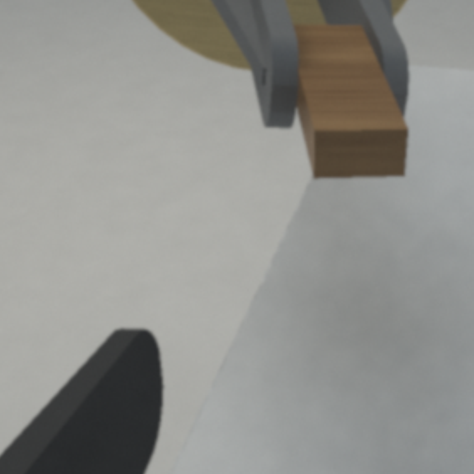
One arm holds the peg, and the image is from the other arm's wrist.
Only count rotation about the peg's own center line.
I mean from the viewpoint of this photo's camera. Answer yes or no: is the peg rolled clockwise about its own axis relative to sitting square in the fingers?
no

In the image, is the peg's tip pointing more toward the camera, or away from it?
toward
